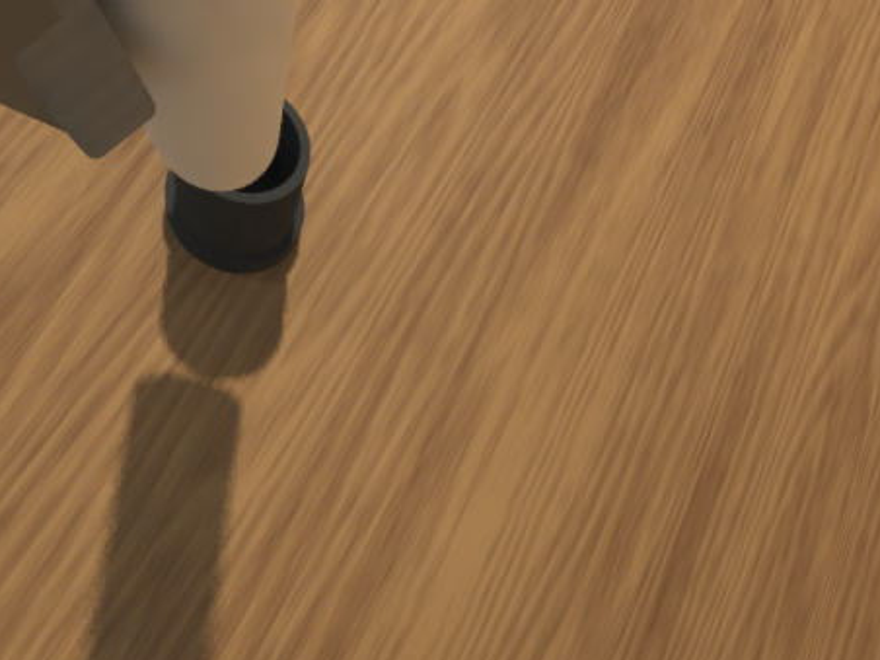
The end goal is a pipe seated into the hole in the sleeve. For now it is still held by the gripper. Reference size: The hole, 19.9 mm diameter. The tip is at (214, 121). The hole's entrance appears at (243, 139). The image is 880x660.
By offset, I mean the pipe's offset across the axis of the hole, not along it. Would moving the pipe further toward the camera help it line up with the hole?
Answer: No
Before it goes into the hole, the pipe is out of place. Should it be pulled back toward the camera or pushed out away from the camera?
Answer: Pushed out
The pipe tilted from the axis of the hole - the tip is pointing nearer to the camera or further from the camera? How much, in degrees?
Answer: 22° further
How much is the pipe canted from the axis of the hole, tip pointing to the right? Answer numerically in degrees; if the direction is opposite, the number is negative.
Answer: 3
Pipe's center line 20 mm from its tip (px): (204, 66)
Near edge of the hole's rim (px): (239, 192)
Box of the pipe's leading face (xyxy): [147, 48, 278, 191]
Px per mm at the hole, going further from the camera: 5.2
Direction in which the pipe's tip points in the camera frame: [-0.19, -0.23, 0.96]
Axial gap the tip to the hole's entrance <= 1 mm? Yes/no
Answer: No
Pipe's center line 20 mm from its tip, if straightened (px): (218, 6)
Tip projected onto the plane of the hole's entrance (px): (213, 162)
